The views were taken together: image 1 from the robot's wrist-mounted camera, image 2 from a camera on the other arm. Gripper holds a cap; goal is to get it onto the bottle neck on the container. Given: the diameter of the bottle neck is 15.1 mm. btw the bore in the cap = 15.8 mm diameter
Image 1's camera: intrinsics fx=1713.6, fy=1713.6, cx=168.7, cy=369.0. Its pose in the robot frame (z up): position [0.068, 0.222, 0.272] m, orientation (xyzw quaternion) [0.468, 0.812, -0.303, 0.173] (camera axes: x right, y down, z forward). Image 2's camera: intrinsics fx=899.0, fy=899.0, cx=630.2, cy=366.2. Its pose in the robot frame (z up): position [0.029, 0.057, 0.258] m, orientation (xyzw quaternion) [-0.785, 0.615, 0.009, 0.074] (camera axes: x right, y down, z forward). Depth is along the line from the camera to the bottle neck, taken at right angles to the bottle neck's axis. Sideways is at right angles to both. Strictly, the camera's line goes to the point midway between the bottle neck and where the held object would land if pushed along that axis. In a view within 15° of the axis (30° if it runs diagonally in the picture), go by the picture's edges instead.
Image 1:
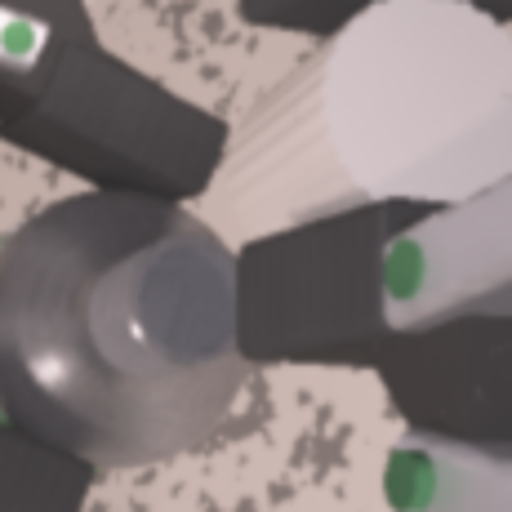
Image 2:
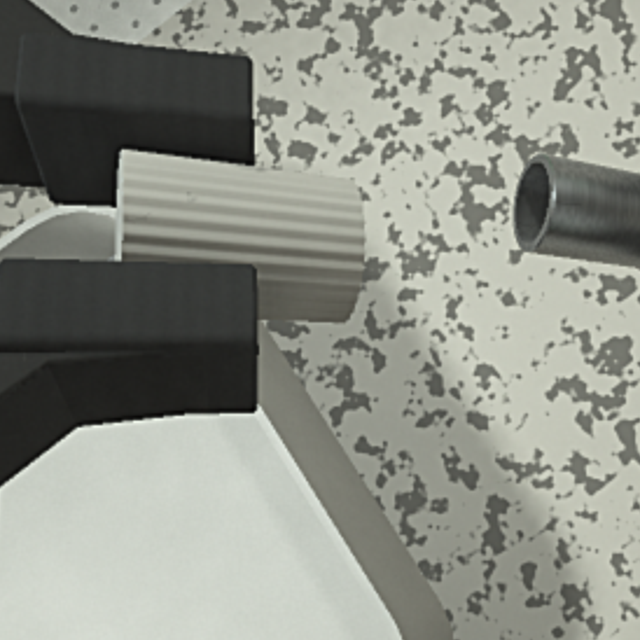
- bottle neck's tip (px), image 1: (192, 299)
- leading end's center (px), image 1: (320, 177)
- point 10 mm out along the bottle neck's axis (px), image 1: (217, 290)
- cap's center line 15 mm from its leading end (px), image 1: (378, 141)
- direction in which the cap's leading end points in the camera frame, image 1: [-0.26, 0.11, 0.96]
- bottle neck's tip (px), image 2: (531, 202)
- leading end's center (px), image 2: (345, 251)
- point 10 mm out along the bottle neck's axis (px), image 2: (469, 191)
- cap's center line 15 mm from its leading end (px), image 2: (226, 241)
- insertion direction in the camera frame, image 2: [0.86, 0.07, 0.51]
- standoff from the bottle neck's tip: 0.027 m
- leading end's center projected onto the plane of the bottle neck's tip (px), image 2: (524, 274)
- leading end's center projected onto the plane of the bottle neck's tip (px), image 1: (239, 218)

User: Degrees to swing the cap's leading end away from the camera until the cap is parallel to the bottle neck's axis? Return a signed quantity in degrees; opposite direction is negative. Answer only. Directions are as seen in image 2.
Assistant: -1

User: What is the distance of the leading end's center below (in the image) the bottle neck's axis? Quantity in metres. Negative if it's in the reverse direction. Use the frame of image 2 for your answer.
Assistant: 0.011

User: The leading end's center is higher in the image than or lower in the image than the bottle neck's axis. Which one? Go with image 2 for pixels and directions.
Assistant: lower

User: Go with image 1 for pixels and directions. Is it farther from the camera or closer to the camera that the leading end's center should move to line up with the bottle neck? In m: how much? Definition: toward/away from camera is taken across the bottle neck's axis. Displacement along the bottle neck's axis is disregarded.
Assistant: 0.009 m closer

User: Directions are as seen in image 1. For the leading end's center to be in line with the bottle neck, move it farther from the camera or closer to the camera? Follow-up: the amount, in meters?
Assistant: 0.009 m closer

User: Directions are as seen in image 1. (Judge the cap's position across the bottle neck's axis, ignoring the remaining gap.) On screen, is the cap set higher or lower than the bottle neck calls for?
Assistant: higher

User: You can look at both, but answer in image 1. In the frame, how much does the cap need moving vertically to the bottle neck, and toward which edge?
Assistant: 6 mm, toward the bottom edge
